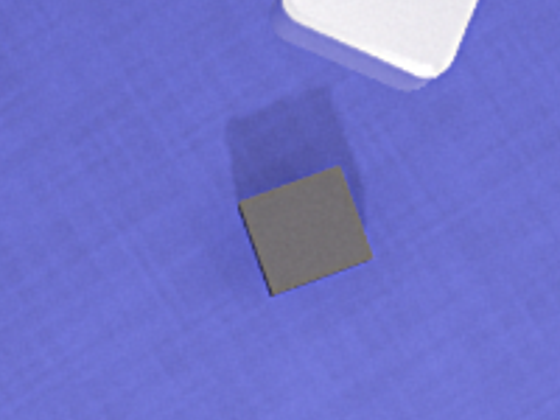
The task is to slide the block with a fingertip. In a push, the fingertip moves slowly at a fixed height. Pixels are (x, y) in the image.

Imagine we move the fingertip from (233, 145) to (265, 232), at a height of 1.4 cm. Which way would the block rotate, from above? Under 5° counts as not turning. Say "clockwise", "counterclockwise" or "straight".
counterclockwise
